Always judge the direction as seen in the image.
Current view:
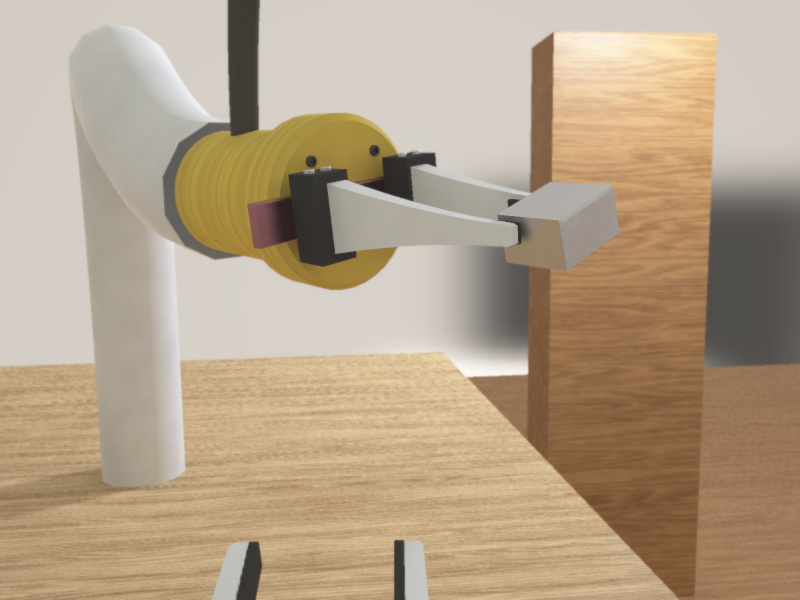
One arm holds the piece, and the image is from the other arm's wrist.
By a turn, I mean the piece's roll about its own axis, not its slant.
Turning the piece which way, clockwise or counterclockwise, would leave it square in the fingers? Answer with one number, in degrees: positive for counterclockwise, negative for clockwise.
-12
